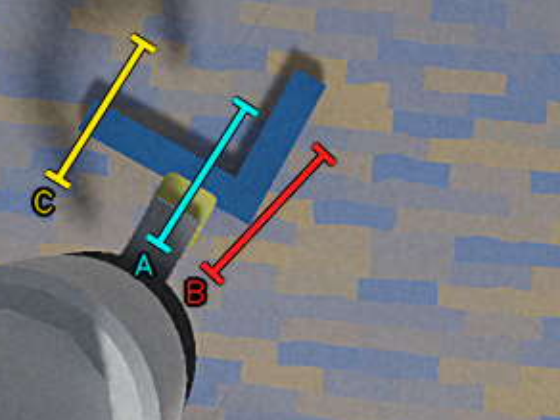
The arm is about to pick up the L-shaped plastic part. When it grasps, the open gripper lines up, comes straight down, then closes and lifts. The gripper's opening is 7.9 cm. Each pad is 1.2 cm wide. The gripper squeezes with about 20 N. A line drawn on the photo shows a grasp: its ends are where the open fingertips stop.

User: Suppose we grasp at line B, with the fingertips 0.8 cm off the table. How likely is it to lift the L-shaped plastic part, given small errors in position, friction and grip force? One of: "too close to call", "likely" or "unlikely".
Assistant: unlikely
